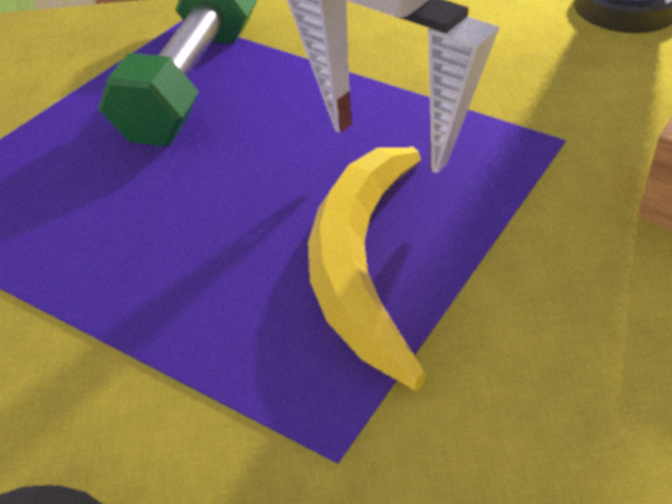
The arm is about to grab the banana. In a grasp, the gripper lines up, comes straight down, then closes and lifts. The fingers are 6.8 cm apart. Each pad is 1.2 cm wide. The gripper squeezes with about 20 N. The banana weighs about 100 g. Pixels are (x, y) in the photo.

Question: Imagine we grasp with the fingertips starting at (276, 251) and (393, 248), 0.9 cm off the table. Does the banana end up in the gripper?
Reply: Yes
